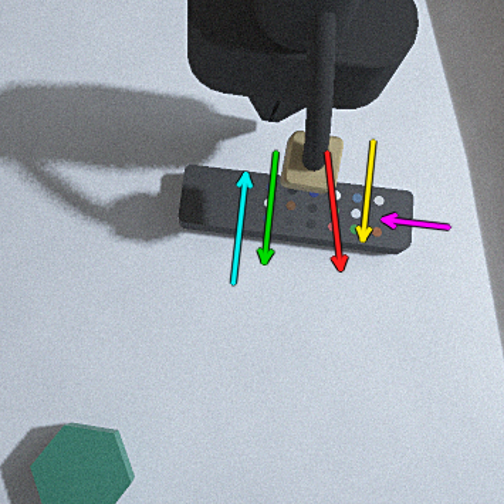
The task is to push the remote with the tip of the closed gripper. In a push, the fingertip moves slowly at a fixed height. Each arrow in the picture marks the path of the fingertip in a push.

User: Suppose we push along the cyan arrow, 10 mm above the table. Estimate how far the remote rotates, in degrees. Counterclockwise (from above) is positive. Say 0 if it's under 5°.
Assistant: -30
